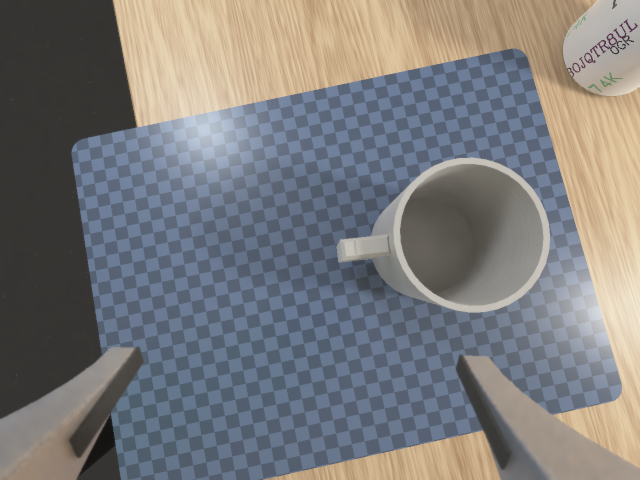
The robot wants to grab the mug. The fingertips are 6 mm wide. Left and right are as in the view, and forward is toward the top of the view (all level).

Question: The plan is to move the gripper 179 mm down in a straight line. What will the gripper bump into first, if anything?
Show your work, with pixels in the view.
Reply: Path of the gripper's tip: (298, 357) to (314, 300)
Height above the table: 174 mm to -5 mm
After 173 mm, a finger hits the table at (260, 302).
Answer: The table
